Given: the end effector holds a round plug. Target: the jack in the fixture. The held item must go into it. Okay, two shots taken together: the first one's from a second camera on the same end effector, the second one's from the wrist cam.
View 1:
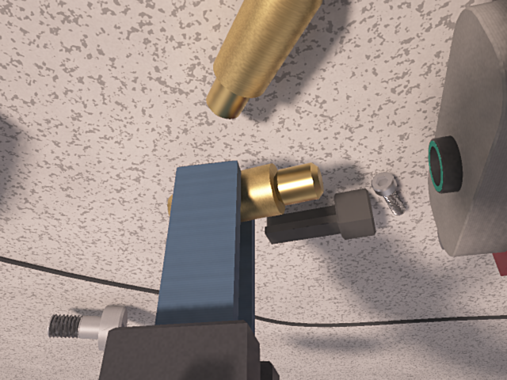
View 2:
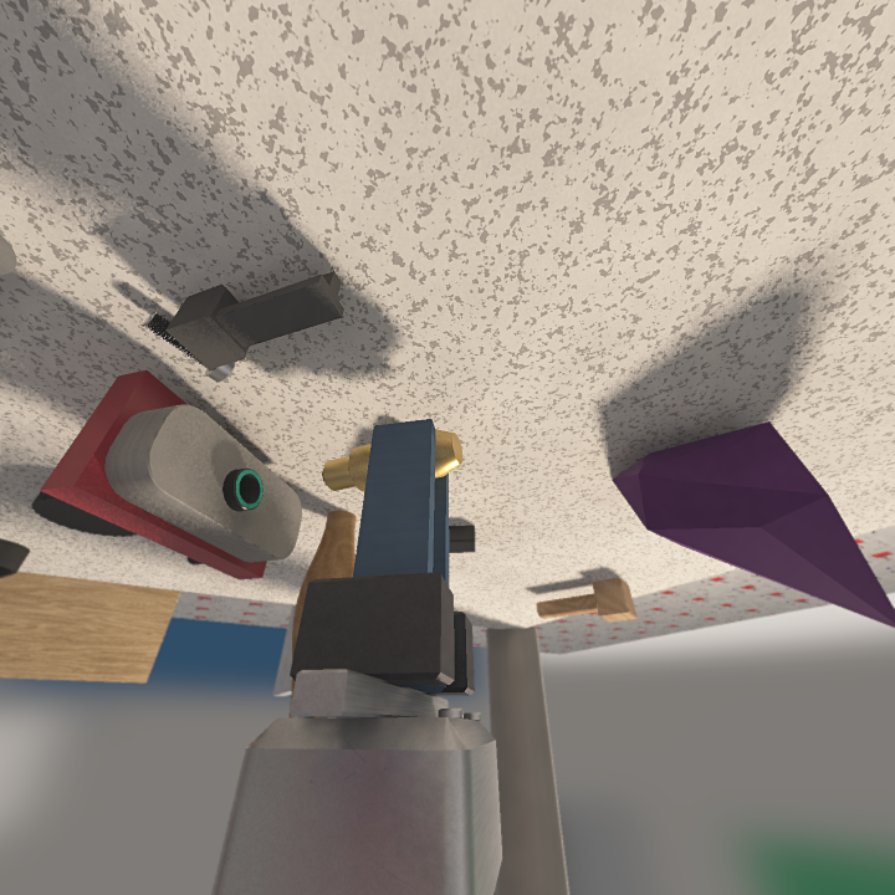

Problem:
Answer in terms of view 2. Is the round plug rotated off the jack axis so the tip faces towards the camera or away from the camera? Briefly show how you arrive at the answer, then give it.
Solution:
If it were straight, the round plug would be seen about 62° from end-on
It's seen about 56° from end-on
Its rear end leans 62 - 56 = 6° towards the camera, so its tip points away from the camera
Answer: Away
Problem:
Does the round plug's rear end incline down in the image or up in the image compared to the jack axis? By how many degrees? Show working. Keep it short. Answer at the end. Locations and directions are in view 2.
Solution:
Tip at (328, 476)
50 mm back along its center line: (454, 449)
If it were straight, that would be at (459, 459)
The difference has a component of 10.2 px up in the image
At about 2.91 px/mm, that's 10.2 / 2.91 = 3.5 mm
Its rear end leans asin(3.5 / 50) = 4° that way, so its tip points down in the image
Answer: 4 degrees up
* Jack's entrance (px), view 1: (435, 166)
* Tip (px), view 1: (320, 179)
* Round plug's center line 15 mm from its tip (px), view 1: (274, 189)
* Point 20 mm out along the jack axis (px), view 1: (365, 175)
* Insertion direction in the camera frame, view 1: [0.97, -0.13, -0.19]
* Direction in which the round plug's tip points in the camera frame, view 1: [0.94, -0.20, -0.29]
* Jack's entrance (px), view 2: (249, 488)
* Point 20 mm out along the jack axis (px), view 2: (296, 482)
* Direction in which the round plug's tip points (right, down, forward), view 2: [-0.94, 0.21, 0.29]
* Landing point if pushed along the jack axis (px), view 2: (250, 486)
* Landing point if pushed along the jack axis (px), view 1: (434, 163)
